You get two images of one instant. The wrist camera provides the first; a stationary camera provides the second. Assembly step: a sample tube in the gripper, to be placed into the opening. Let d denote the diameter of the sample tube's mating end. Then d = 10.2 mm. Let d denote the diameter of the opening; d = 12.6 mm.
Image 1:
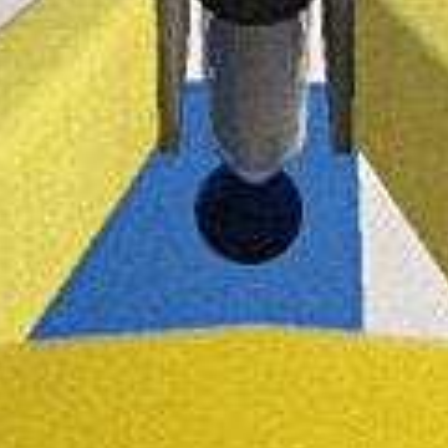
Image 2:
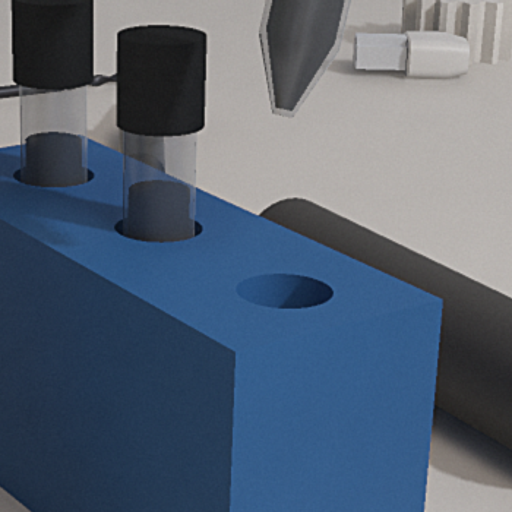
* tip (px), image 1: (255, 172)
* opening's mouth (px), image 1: (248, 210)
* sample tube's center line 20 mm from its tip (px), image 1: (255, 69)
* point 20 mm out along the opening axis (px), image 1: (265, 173)
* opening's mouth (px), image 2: (284, 290)
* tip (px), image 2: (282, 115)
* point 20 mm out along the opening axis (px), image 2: (291, 140)
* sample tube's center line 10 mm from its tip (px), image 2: (300, 35)
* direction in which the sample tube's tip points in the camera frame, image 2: [-0.21, 0.96, 0.16]
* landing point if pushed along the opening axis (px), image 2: (274, 288)
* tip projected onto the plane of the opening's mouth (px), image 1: (237, 215)
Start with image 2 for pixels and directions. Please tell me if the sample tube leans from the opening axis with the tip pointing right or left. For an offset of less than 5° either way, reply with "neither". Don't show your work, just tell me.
left
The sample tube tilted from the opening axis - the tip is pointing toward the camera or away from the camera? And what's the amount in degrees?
14° toward
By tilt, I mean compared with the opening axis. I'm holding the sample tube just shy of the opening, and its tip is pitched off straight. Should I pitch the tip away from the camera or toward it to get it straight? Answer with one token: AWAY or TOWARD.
AWAY
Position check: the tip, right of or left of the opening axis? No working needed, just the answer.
left
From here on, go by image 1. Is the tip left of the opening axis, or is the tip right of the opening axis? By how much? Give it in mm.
1.3 mm left
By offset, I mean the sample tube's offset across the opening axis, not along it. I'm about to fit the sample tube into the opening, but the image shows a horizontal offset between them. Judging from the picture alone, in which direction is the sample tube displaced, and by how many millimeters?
Left, 1.3 mm.
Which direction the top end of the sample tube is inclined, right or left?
It is inclined to the left.
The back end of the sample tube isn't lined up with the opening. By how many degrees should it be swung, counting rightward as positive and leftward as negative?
+5°
